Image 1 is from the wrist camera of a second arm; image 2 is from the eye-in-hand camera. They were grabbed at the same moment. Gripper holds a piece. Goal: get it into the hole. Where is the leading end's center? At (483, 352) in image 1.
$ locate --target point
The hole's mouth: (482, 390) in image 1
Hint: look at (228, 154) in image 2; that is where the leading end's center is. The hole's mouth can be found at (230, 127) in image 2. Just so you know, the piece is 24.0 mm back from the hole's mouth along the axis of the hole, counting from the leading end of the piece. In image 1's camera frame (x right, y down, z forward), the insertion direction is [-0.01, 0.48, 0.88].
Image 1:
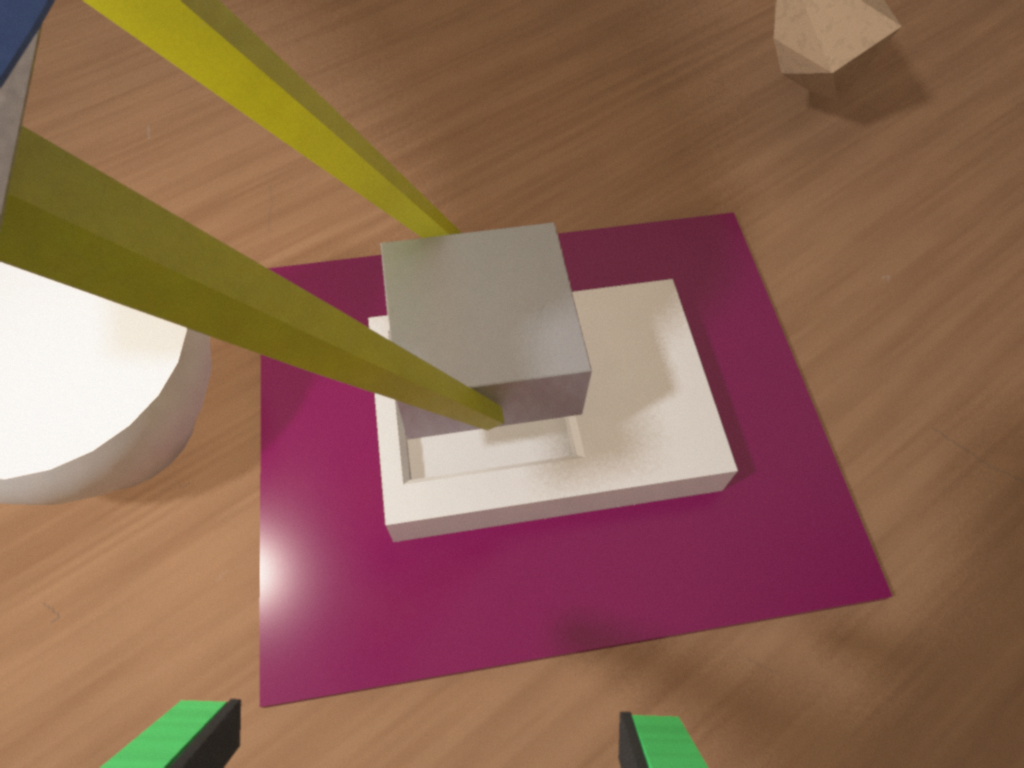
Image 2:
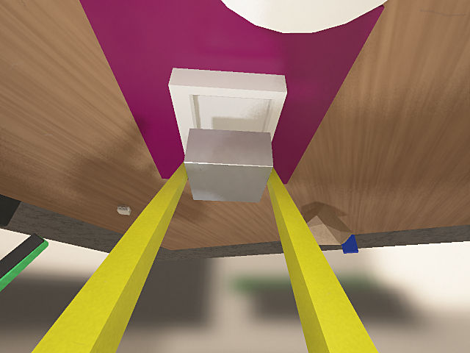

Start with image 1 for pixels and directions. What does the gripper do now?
It's lined up and straight, so push it straight in.
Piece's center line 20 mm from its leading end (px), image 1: (481, 313)
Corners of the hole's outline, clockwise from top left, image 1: (394, 334), (546, 314), (577, 452), (409, 477)
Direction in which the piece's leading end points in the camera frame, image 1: [-0.01, 0.48, 0.88]
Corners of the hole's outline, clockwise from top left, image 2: (192, 97), (272, 102), (259, 150), (199, 147)
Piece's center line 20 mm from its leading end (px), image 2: (227, 179)
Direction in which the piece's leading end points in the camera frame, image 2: [0.02, -0.86, 0.51]
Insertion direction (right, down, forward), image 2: [0.02, -0.86, 0.51]
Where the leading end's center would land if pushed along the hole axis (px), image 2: (230, 128)
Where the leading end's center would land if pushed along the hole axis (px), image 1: (484, 391)
